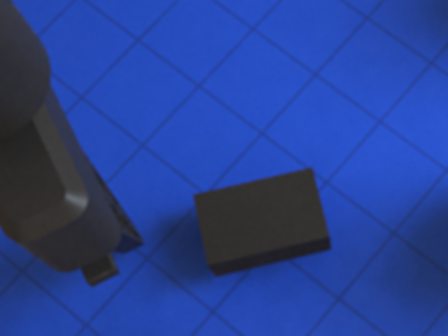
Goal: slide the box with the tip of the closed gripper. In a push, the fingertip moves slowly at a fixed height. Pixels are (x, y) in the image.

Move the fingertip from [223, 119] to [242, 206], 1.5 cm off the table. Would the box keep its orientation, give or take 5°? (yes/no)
no
